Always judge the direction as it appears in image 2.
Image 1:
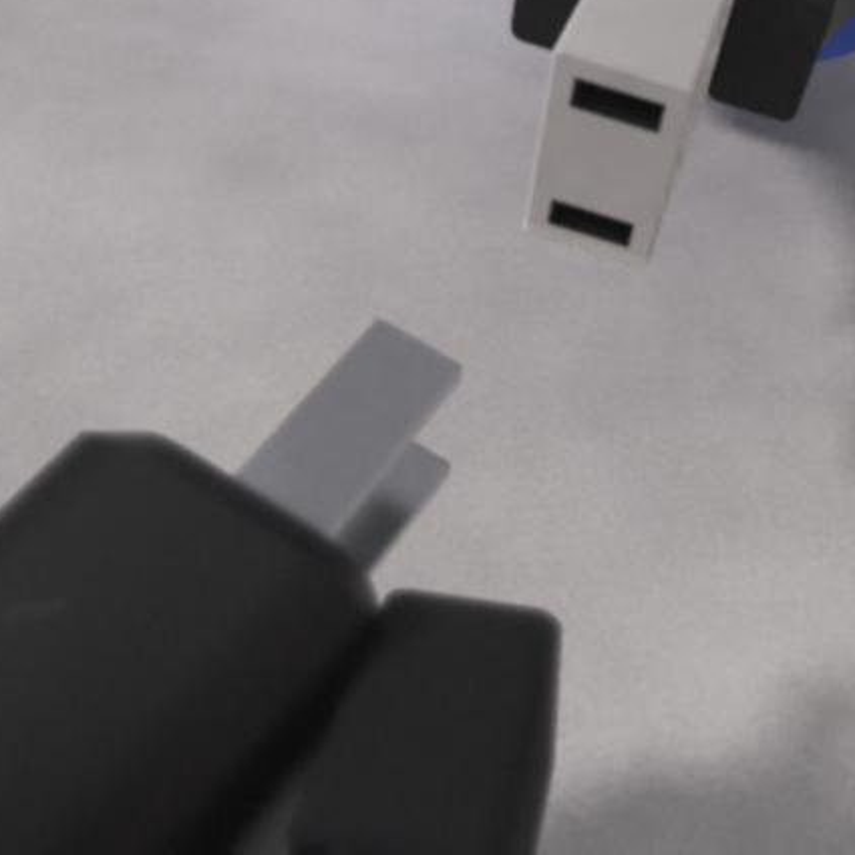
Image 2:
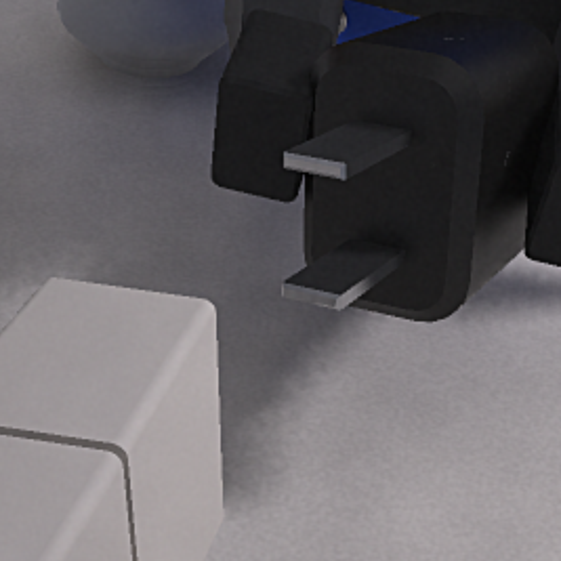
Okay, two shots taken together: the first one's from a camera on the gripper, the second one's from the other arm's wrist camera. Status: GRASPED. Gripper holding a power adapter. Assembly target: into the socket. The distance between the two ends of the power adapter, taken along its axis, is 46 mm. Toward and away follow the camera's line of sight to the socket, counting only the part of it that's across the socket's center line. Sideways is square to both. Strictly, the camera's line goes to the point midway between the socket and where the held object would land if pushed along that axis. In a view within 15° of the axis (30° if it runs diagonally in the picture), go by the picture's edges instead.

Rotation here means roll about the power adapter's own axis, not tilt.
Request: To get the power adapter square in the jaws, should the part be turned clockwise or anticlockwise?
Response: Clockwise
